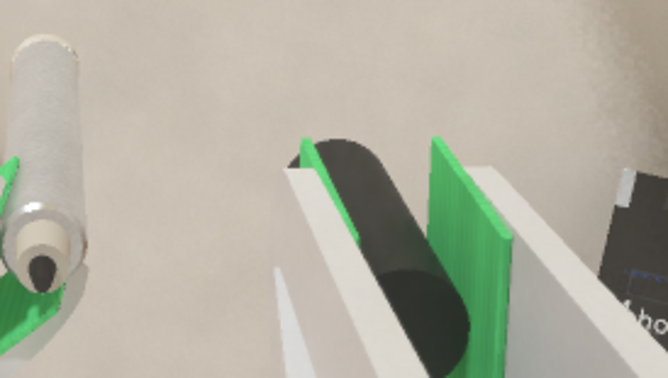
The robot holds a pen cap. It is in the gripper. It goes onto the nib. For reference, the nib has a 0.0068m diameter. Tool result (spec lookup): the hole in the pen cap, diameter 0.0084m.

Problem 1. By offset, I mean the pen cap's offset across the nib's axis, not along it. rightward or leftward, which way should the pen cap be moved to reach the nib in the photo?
leftward

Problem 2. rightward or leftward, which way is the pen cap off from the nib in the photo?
rightward

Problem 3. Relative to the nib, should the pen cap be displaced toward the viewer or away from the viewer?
Away from the viewer

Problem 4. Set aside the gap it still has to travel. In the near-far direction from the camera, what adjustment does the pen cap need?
Move it farther from the camera.
